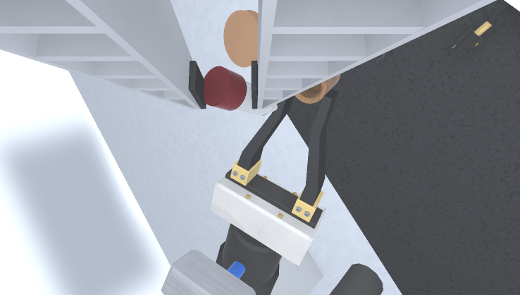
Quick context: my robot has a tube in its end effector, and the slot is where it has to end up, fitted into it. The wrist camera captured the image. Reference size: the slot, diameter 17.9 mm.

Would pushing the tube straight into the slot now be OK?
Not yet. Tilt the tube's back end 11° to the right and 29° toward the bottom of the picture, pivoting on its leading end. Shift the tube 4 mm to the right. Then guide it straight in.
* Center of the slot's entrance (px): (308, 86)
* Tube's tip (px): (274, 107)
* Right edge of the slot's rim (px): (320, 88)
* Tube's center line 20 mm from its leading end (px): (254, 100)
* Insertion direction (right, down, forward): [0.48, -0.42, 0.77]
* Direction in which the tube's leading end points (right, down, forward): [0.58, 0.10, 0.81]
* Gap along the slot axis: 47 mm
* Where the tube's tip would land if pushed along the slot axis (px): (303, 84)
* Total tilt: 31°
